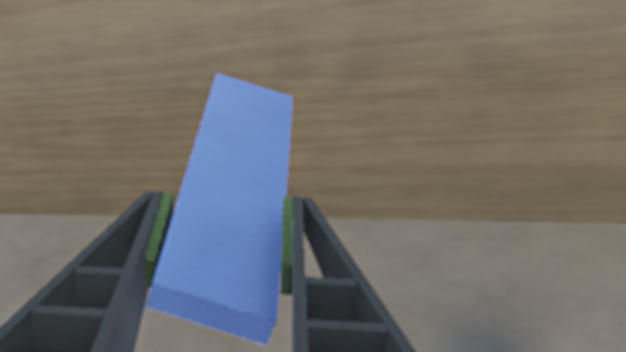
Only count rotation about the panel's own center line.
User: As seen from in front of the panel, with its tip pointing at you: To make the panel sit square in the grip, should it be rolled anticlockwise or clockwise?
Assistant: Clockwise
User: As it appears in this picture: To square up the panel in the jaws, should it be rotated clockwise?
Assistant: No
